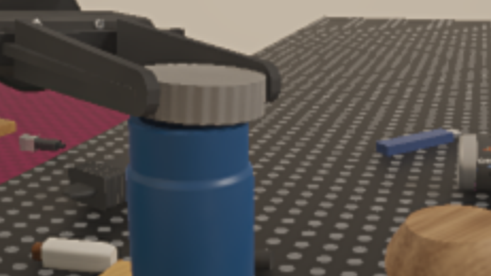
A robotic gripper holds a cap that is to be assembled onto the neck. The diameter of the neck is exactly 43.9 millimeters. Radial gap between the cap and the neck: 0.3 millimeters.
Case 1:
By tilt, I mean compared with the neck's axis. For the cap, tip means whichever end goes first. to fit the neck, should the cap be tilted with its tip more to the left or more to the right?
right

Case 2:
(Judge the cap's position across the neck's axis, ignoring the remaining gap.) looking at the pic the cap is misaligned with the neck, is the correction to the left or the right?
to the left

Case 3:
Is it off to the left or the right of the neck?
right

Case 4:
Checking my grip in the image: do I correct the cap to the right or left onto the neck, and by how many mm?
Left, 3.6 mm

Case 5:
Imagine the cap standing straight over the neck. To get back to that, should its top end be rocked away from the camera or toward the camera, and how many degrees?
Toward the camera, 2 degrees.

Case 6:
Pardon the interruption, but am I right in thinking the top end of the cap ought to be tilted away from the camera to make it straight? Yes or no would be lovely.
No
